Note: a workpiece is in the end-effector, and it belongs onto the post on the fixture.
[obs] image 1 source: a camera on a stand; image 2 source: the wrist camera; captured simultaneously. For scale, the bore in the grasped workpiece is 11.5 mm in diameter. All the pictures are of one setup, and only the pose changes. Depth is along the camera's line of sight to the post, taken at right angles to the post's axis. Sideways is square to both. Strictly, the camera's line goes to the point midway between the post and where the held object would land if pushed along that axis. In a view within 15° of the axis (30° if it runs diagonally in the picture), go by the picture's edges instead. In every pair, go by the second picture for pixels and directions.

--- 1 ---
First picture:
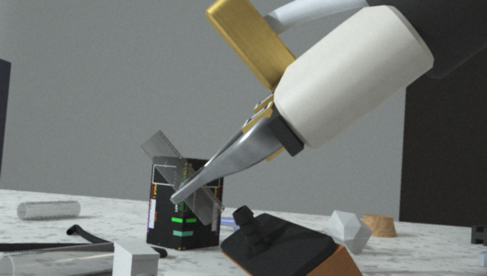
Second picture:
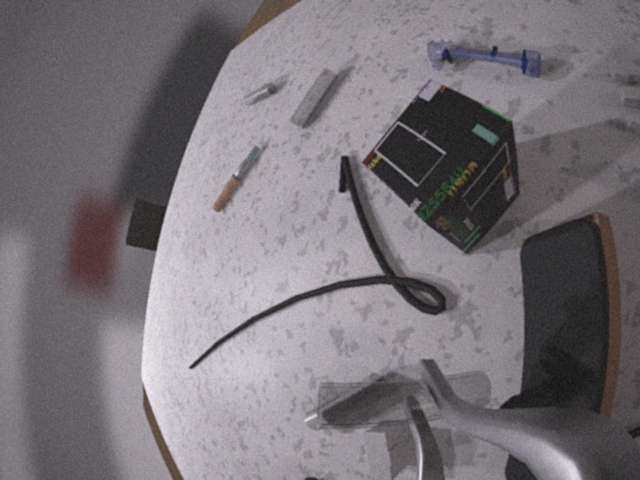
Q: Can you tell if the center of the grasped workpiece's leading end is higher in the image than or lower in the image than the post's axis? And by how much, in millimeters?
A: 12 mm higher

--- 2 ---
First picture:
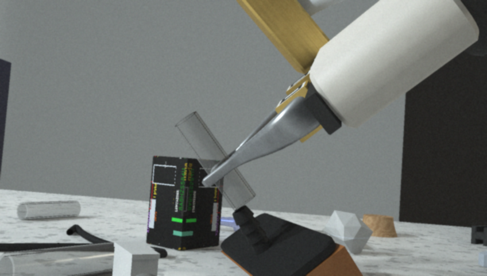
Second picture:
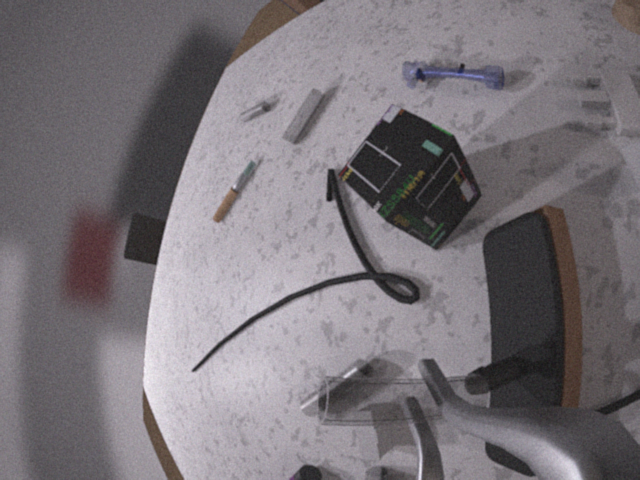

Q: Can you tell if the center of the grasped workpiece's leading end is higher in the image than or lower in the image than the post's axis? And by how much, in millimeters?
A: 4 mm lower

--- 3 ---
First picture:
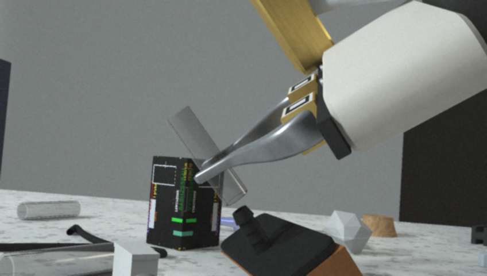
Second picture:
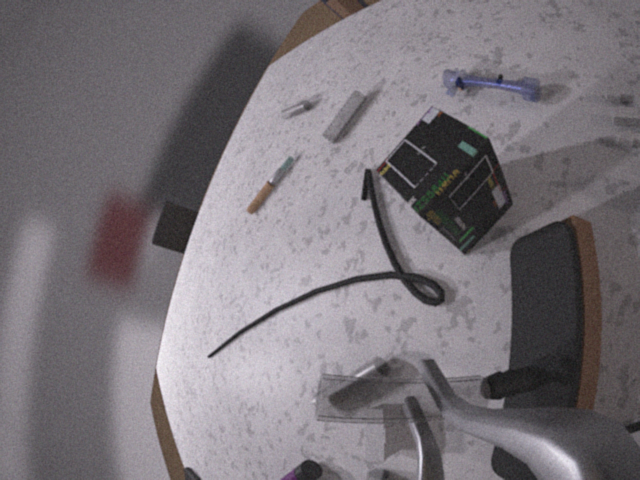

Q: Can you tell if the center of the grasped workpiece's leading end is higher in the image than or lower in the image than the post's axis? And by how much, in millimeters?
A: 2 mm lower

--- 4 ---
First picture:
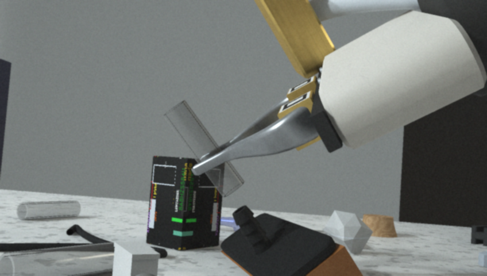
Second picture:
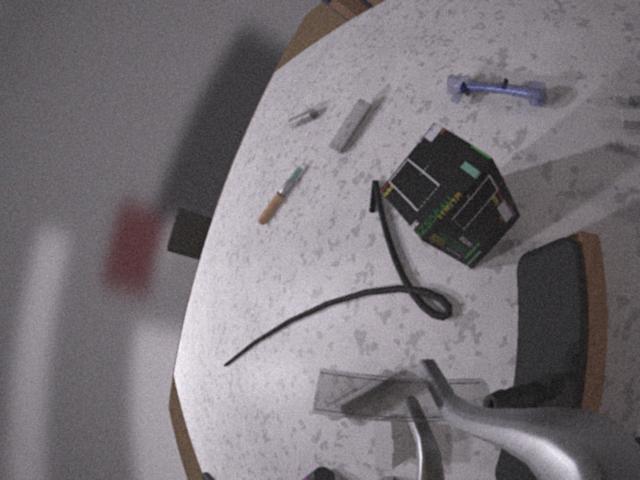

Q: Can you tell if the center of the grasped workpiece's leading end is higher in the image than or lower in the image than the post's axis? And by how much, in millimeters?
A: 3 mm higher

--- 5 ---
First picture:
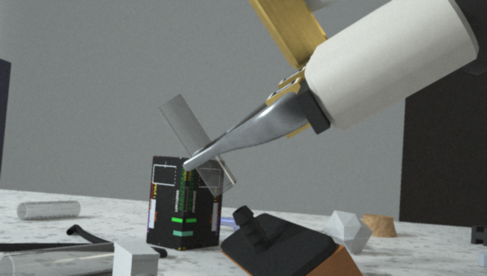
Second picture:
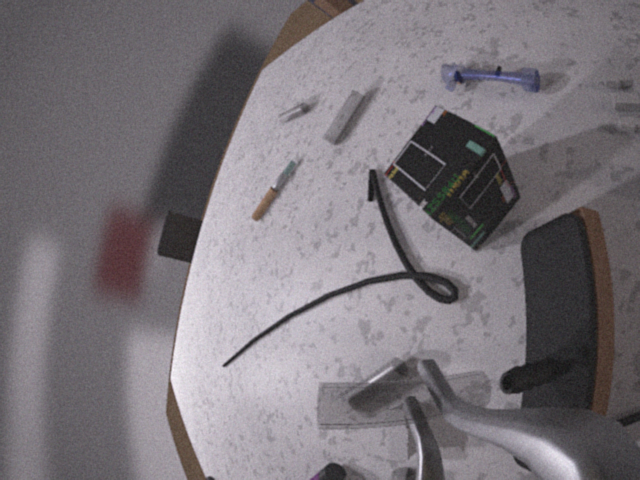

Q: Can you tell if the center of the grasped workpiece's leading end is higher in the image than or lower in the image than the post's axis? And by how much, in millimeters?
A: 0 mm

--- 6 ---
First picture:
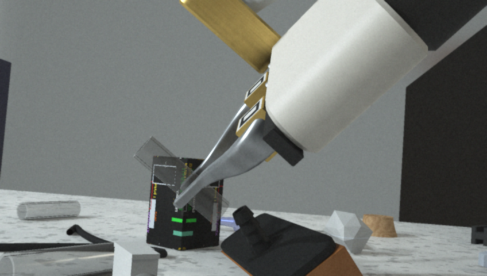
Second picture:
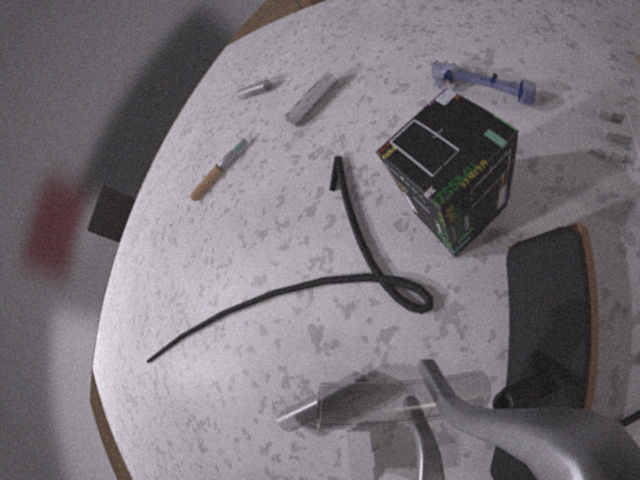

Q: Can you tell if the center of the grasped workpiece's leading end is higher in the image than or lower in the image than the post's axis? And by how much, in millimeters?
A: 8 mm higher
